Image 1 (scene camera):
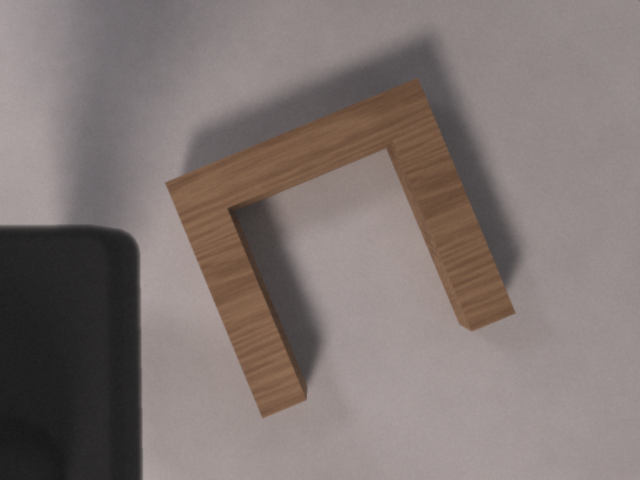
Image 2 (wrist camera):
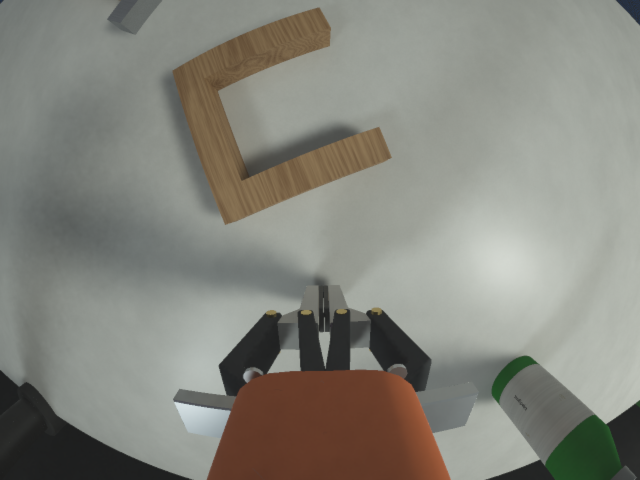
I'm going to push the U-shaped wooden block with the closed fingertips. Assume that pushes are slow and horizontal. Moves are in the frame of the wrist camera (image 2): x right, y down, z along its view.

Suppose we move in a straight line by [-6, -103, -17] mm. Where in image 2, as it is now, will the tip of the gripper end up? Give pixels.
[313, 110]

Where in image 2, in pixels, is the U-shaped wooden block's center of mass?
[258, 116]

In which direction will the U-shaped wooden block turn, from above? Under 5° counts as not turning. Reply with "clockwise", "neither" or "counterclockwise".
counterclockwise

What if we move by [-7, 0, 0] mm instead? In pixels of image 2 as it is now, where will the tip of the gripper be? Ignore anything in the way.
[311, 296]

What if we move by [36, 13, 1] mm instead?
[383, 316]

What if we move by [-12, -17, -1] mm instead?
[301, 266]
